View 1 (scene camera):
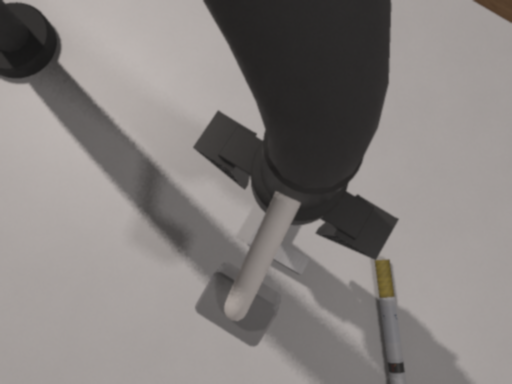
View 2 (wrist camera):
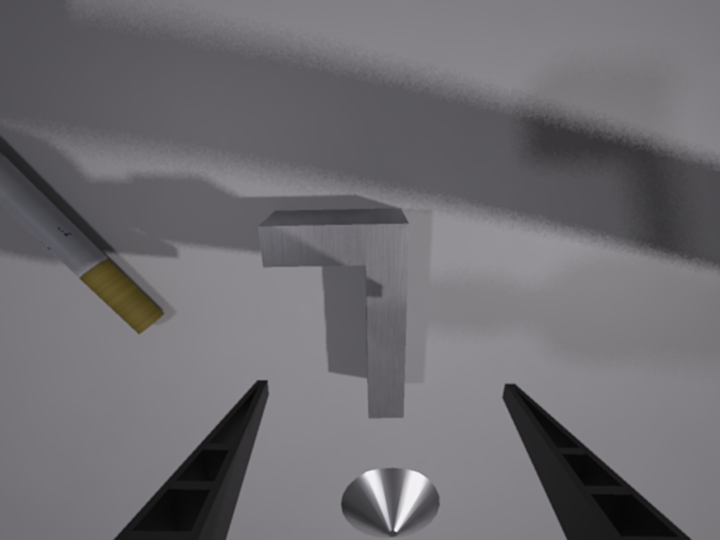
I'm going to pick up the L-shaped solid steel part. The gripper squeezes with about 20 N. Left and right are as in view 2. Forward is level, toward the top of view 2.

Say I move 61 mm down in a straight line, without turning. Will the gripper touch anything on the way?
No
